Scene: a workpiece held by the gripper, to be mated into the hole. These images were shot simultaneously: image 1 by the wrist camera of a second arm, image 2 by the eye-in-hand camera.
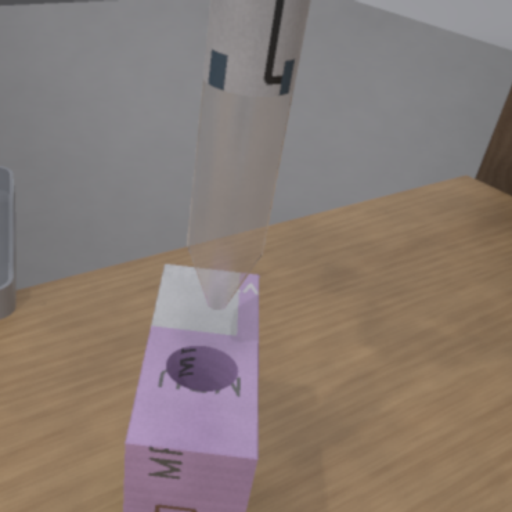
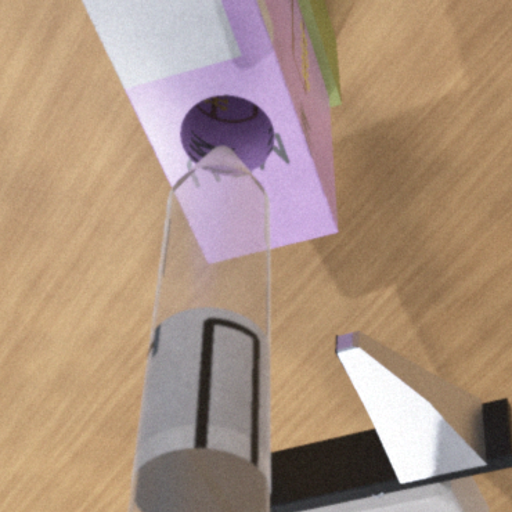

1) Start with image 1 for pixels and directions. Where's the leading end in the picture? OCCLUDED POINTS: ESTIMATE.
(216, 305)
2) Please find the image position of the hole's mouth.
(202, 367)
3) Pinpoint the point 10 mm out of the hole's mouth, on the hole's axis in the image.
(205, 340)
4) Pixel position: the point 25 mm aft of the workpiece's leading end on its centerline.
(228, 224)
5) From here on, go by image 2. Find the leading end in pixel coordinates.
(222, 156)
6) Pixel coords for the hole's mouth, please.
(227, 136)
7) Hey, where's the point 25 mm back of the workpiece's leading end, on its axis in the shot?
(217, 227)
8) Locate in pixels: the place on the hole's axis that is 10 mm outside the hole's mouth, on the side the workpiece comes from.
(225, 161)
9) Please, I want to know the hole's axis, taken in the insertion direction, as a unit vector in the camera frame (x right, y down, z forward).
[-0.03, -0.69, 0.72]
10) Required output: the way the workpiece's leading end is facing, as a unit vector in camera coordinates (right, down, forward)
[-0.04, -0.69, 0.72]
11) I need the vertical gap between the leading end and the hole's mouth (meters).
0.018
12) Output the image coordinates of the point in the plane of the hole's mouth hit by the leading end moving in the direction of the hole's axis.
(225, 110)
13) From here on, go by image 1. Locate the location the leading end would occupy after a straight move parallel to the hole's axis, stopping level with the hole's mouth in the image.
(209, 355)
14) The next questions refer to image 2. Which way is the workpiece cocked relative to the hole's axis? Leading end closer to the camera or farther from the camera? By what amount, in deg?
0°
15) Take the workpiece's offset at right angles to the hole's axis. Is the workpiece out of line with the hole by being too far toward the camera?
Yes
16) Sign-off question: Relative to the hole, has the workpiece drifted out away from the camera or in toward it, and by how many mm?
In toward the camera, 7 mm
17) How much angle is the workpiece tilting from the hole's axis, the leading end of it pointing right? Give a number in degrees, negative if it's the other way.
0
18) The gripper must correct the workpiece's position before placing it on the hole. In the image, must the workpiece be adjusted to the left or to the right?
To the right
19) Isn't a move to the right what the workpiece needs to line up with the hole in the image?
Yes
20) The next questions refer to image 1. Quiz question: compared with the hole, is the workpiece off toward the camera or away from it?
Away from it
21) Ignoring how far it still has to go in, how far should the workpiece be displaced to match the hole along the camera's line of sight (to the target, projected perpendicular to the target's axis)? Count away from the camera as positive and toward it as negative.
-7 mm
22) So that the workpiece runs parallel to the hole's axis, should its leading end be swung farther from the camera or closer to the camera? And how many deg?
0°
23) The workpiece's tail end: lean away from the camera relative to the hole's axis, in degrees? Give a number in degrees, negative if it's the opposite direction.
0
